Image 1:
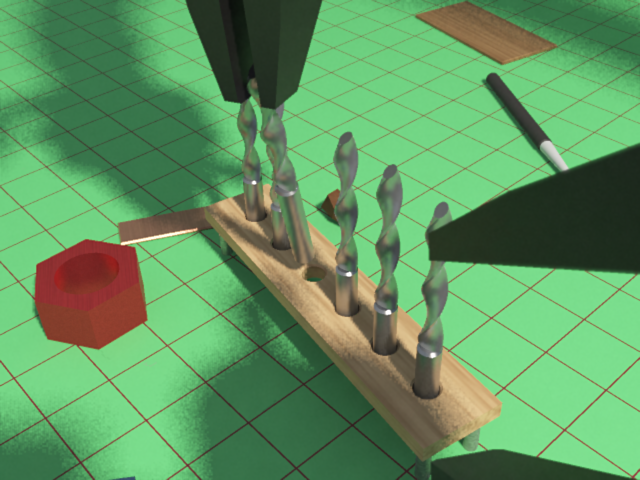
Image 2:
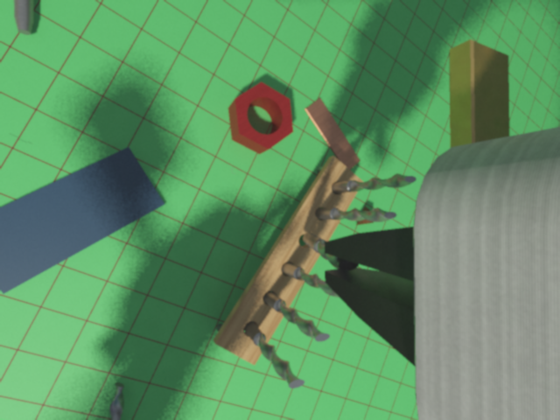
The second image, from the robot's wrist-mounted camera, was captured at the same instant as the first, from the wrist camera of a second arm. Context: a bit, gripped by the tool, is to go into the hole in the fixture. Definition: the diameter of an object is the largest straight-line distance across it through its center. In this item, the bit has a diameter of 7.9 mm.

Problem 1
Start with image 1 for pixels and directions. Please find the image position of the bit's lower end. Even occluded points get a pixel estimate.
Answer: (304, 255)
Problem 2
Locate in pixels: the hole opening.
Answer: (313, 272)
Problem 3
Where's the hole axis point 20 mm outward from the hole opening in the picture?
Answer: (311, 230)
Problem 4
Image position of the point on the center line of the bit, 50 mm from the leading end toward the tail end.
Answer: (282, 169)
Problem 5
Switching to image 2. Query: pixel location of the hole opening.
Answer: (305, 240)
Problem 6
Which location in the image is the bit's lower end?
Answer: (308, 238)
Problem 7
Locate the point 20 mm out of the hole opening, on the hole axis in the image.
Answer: (319, 243)
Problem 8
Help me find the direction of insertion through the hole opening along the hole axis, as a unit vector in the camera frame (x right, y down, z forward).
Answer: [-0.37, 0.00, 0.93]
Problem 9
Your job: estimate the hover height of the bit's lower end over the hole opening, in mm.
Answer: 9.0 mm
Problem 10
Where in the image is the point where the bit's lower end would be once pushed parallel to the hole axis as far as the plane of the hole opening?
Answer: (302, 237)
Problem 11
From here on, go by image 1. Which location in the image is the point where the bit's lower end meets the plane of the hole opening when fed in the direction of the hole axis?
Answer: (305, 274)
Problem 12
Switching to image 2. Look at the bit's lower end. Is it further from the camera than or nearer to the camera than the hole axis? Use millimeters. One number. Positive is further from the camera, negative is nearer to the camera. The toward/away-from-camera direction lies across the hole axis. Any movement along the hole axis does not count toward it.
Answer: -2.3
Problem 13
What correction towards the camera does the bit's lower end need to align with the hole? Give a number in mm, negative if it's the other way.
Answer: -2.3
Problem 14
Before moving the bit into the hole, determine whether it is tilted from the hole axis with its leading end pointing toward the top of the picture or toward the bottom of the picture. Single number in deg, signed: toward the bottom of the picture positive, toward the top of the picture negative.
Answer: -5
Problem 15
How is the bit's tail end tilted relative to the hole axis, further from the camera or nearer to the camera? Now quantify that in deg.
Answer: nearer, 17 deg
